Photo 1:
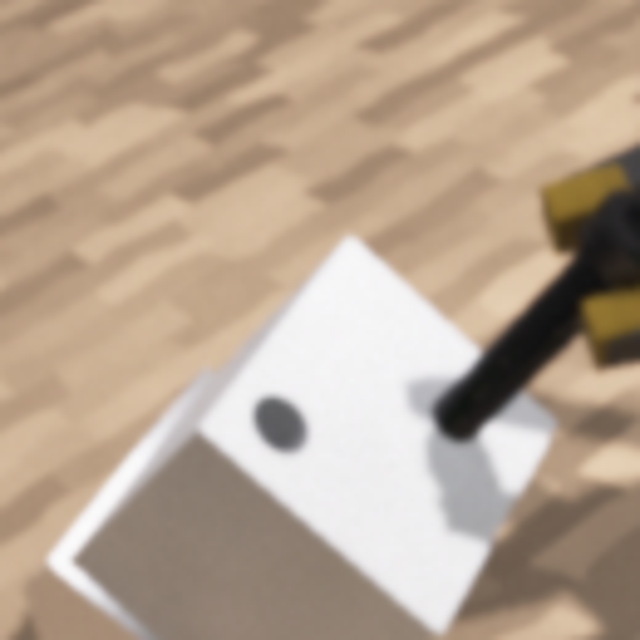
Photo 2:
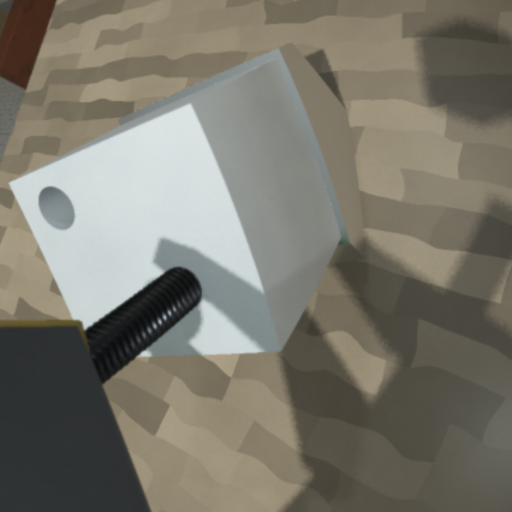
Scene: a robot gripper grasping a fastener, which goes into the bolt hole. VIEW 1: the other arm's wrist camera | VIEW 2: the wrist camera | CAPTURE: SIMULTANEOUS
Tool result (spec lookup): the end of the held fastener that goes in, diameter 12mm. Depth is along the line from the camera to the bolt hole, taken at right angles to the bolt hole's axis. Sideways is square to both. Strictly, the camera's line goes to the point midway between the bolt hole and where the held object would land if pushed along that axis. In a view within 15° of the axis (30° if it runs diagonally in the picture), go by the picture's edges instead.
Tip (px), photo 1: x=453, y=421
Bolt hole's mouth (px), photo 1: x=280, y=424
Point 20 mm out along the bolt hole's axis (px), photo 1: x=332, y=377
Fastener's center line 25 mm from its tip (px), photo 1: x=514, y=359
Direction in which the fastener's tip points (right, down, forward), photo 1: [-0.48, 0.54, 0.69]
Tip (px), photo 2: x=183, y=287
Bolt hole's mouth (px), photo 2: x=56, y=208
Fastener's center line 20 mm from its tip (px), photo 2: x=139, y=321
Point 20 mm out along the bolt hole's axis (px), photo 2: x=8, y=237
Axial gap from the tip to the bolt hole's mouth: 1 mm
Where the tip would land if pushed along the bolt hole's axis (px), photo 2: x=184, y=286
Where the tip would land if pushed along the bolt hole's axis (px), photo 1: x=452, y=422
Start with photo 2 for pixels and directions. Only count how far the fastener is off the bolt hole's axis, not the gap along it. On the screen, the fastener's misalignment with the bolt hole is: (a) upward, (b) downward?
(b) downward
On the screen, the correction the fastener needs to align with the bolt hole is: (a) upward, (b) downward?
(a) upward
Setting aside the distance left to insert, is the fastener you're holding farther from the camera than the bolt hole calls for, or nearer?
Nearer
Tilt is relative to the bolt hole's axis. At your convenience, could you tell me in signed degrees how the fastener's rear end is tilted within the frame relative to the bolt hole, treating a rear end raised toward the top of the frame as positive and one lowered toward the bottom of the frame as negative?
+5°
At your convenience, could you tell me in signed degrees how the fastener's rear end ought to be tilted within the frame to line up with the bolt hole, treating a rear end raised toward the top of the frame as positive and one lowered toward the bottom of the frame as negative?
-5°
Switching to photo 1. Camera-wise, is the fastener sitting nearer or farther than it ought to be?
farther
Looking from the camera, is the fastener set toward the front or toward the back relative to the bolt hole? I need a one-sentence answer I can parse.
It is set toward the back.
